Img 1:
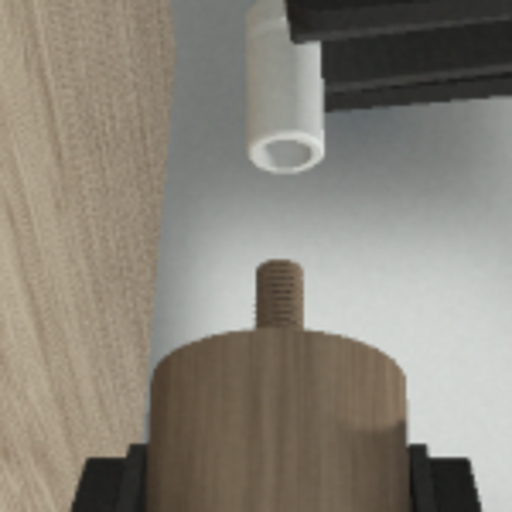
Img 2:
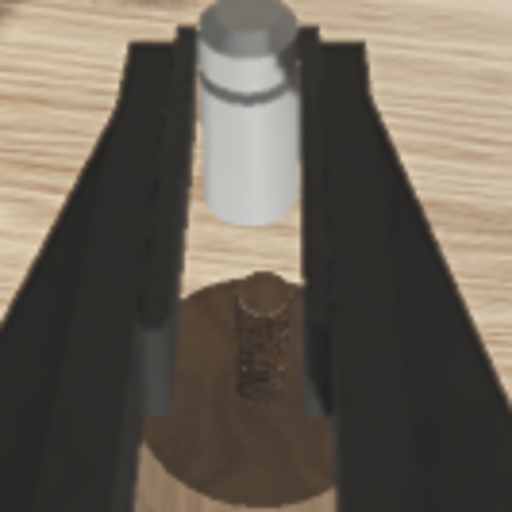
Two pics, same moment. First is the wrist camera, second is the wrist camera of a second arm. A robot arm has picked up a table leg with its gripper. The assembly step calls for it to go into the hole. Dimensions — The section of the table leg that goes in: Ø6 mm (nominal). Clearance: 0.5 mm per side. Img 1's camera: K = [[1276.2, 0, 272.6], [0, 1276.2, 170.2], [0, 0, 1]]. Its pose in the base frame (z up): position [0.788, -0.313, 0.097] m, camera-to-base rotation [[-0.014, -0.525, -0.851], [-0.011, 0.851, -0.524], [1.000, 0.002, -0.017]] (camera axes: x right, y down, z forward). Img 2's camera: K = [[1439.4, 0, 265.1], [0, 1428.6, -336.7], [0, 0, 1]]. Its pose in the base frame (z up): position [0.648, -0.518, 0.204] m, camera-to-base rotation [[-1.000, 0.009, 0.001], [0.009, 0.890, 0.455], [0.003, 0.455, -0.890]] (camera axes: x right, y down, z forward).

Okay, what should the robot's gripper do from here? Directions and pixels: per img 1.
Swing the table leg's tail end 3 deg farther from the camera, pivoting on its tip. Move the table leg 0.9 mm right and 1.2 mm closer to the camera. Then guide it straight in.
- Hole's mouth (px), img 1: (285, 154)
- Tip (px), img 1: (279, 270)
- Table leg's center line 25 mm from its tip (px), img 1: (277, 466)
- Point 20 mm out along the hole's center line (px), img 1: (287, 296)
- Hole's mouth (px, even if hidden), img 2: (250, 191)
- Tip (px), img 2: (263, 291)
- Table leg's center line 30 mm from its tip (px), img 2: (254, 463)
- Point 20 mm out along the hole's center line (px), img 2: (253, 324)
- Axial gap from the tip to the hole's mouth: 15.9 mm
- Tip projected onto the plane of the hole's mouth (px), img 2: (262, 185)
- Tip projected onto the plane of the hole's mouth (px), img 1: (278, 159)
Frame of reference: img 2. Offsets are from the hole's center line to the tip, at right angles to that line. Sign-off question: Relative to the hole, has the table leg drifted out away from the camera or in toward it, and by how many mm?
Out away from the camera, 0.9 mm
